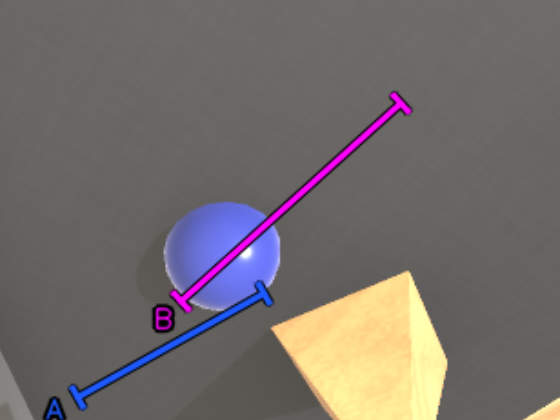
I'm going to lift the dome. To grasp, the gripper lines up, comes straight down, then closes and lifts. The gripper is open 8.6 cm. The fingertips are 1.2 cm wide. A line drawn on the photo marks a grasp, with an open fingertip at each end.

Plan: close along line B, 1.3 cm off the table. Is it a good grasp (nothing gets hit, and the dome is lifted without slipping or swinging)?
No.
